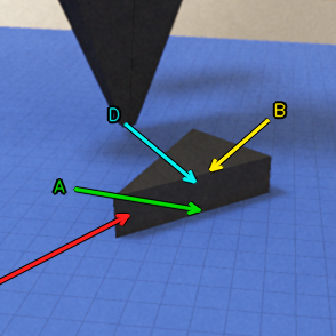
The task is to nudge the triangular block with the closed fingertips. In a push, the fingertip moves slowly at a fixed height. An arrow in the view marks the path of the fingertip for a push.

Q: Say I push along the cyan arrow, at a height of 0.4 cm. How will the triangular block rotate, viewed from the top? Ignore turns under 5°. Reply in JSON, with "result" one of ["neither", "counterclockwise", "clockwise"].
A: {"result": "clockwise"}
